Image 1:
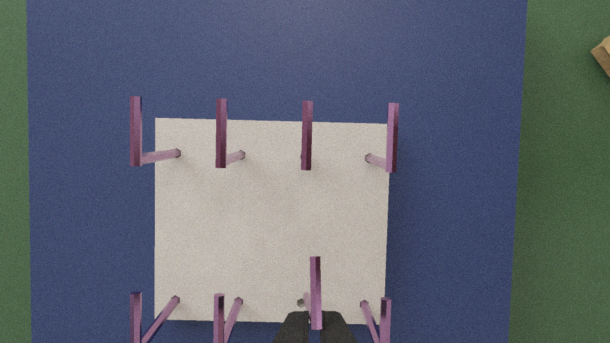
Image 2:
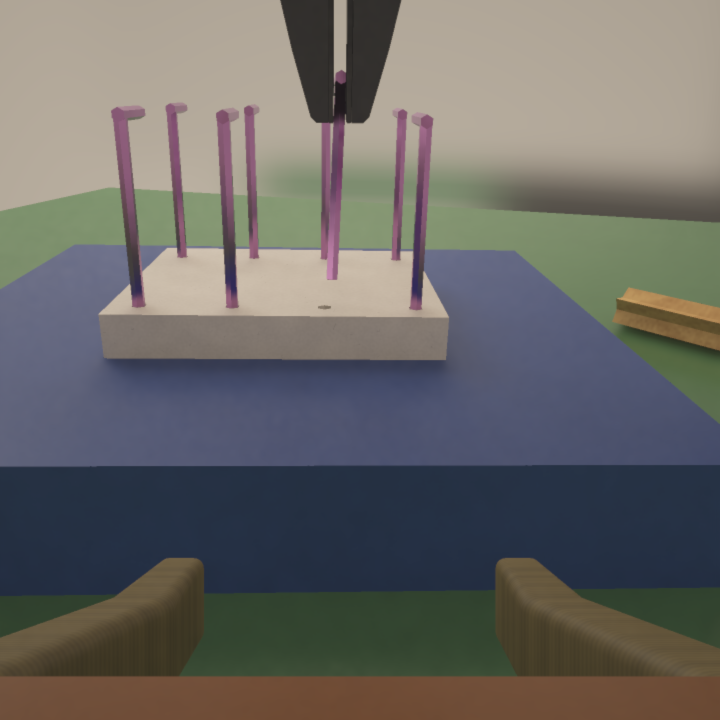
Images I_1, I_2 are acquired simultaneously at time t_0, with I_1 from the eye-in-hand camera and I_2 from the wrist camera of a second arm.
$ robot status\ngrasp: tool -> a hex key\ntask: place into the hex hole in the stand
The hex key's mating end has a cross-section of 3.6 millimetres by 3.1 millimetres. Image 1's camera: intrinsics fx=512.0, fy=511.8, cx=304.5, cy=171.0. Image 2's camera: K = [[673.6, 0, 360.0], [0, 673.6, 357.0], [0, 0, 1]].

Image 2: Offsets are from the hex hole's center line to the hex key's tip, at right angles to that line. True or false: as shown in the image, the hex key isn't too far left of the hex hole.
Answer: True
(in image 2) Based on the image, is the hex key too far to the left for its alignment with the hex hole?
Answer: No
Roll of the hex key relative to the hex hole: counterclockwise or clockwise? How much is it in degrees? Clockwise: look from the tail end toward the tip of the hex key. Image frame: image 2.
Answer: Can't tell exactly from this view: probably between 1 degree clockwise and 27 degrees counterclockwise. I'd look again from closer, or from another side.
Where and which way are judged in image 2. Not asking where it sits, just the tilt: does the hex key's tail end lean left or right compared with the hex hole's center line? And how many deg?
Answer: right, 2 degrees
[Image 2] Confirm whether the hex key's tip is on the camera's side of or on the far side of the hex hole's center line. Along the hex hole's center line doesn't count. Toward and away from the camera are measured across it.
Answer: far side
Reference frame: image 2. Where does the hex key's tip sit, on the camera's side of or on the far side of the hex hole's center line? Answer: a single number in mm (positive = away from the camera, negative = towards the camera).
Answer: +5.2
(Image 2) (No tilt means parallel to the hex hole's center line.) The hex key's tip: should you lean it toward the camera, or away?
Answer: away
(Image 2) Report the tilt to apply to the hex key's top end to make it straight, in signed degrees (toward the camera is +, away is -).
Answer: +10°
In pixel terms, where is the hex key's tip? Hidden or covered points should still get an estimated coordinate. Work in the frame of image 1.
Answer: (306, 295)
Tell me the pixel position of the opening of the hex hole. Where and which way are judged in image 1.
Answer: (301, 303)
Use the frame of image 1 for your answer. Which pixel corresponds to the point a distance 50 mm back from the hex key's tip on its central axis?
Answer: (315, 319)
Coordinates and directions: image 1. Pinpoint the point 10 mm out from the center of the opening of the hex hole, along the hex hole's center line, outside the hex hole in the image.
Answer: (301, 311)
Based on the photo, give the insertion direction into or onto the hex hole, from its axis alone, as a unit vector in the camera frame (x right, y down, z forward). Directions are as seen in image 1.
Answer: [-0.01, -0.08, 1.00]
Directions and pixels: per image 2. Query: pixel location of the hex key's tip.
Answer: (331, 279)
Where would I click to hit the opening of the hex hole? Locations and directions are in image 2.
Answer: (324, 307)
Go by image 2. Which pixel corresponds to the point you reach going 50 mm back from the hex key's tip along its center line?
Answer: (340, 93)
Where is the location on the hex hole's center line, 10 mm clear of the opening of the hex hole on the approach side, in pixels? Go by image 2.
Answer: (324, 272)
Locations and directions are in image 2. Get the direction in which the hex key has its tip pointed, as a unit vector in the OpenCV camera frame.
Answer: [-0.05, 0.98, 0.19]
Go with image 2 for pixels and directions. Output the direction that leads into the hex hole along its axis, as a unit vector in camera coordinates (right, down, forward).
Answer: [-0.02, 0.93, 0.36]
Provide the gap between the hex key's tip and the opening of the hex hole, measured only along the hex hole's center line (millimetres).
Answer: 6.6 mm
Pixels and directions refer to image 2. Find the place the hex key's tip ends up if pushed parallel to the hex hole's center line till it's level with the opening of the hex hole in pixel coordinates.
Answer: (331, 302)
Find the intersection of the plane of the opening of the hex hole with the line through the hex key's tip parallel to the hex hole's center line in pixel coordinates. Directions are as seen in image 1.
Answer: (306, 290)
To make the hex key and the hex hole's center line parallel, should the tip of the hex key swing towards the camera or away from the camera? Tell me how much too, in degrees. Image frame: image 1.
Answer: towards, 10 degrees
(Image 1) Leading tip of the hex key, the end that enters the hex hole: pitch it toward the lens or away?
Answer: Toward the lens
